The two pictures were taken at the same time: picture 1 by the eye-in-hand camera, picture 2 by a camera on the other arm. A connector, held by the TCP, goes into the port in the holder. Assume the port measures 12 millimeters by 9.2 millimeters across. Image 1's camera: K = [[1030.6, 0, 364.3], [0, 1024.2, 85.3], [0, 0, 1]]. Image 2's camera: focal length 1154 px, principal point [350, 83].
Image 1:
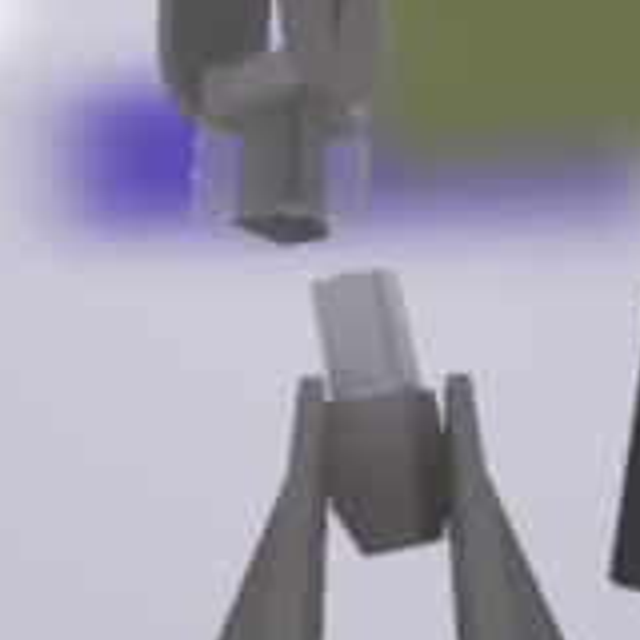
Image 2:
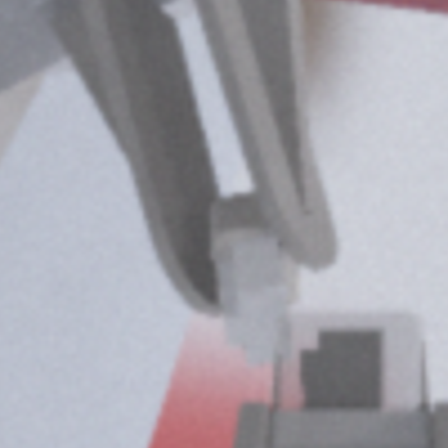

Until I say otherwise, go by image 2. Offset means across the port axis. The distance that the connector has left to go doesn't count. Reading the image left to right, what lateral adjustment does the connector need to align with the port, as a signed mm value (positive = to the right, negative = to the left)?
+11.4 mm
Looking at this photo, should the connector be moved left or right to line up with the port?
It should be moved right.
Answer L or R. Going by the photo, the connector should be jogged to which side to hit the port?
R
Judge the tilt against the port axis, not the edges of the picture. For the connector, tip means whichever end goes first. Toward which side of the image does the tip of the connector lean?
Right
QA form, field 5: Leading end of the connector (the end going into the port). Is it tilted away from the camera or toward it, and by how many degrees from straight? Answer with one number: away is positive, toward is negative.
-6°
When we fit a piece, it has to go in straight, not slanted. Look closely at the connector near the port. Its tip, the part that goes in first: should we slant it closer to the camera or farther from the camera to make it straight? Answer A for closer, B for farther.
B
